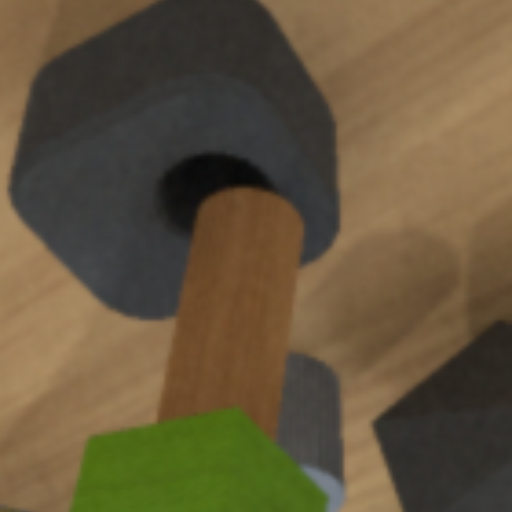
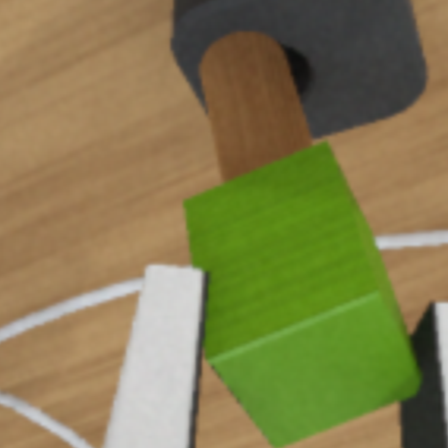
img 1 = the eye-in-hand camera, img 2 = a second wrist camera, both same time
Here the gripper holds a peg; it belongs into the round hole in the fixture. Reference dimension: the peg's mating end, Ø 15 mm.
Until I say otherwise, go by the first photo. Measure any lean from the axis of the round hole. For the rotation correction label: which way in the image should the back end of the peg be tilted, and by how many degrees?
Right, 6°
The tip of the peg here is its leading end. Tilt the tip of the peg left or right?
Left
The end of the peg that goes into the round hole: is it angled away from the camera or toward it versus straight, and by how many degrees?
Toward the camera, 7°
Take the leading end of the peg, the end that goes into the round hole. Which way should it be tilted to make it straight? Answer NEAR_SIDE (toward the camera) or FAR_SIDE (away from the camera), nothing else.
FAR_SIDE
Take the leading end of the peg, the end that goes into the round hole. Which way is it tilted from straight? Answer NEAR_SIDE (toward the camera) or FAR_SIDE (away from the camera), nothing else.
NEAR_SIDE
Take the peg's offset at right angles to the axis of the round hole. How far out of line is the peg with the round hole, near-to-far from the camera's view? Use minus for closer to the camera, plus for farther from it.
+3.0 mm
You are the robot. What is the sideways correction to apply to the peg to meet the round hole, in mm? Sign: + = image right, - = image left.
-5.0 mm
